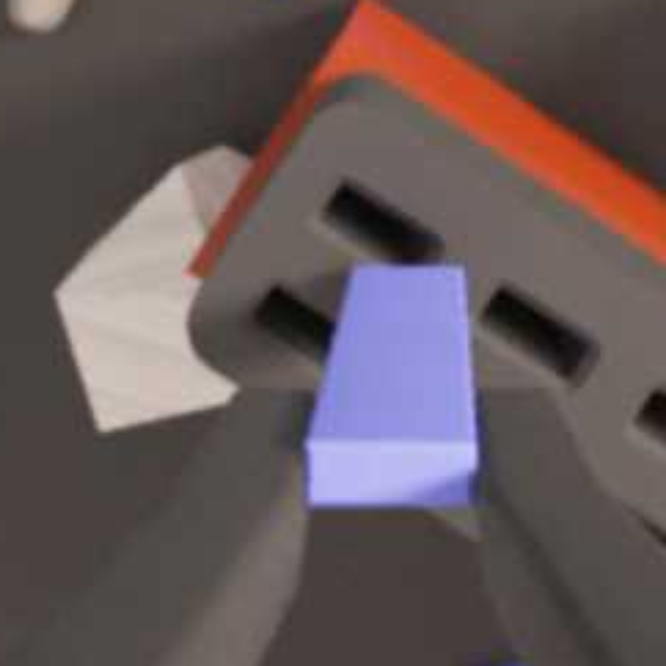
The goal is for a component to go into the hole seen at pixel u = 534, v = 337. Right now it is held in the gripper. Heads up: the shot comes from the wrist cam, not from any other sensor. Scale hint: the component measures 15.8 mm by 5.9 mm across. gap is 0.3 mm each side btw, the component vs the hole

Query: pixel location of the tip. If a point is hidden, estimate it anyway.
(407, 285)

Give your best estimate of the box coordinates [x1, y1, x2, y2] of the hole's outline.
[474, 287, 593, 386]

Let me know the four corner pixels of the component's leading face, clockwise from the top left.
(356, 269), (457, 270), (457, 301), (356, 300)

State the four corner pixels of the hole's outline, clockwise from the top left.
(500, 287), (593, 349), (568, 386), (474, 325)

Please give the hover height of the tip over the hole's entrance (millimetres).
1 mm

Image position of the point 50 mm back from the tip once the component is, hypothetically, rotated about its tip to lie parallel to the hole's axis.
(410, 419)

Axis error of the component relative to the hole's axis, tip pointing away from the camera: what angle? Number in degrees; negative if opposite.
1

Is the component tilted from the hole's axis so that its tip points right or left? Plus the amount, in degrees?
right, 2 deg

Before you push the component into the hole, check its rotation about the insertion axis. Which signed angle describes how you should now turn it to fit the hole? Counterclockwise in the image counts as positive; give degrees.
-33°

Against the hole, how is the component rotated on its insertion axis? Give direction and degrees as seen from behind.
Anticlockwise 33°

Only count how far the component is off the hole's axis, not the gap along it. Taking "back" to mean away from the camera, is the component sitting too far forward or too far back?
too far forward
